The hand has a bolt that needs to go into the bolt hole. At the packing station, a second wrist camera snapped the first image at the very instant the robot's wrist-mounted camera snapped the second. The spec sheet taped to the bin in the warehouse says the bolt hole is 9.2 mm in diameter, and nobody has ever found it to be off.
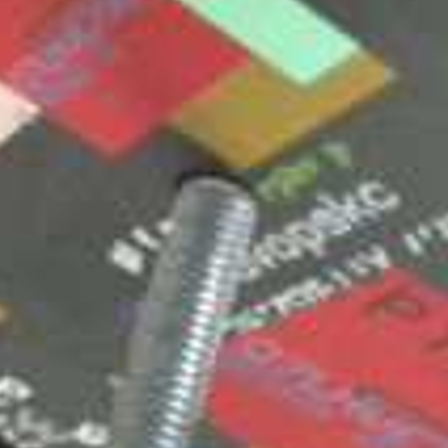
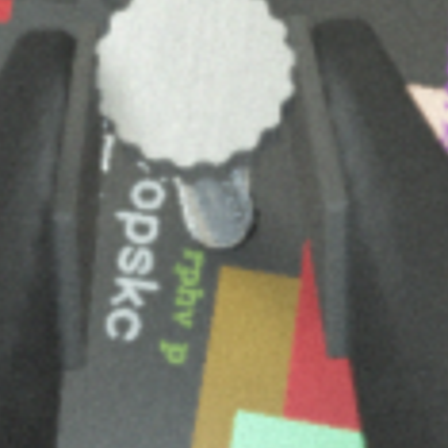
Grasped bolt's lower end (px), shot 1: [219, 199]
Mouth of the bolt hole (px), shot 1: [215, 197]
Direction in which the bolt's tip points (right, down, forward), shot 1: [0.27, -0.84, 0.46]
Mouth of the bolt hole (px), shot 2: [221, 214]
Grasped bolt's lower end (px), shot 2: [219, 217]
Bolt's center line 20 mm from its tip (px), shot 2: [209, 160]
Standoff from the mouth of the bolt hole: 0.4 mm
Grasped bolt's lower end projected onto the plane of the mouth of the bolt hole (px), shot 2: [219, 218]
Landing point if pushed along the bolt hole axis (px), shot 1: [220, 196]
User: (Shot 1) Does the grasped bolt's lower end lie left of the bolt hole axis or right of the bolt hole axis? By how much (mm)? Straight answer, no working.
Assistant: 0.4 mm right
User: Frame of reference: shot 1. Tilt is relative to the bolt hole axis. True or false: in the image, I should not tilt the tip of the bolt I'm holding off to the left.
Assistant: True
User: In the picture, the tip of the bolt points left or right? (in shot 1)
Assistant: left
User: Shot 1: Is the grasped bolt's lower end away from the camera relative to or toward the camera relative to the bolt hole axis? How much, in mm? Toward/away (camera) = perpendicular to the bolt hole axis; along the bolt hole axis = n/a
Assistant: 0.4 mm toward
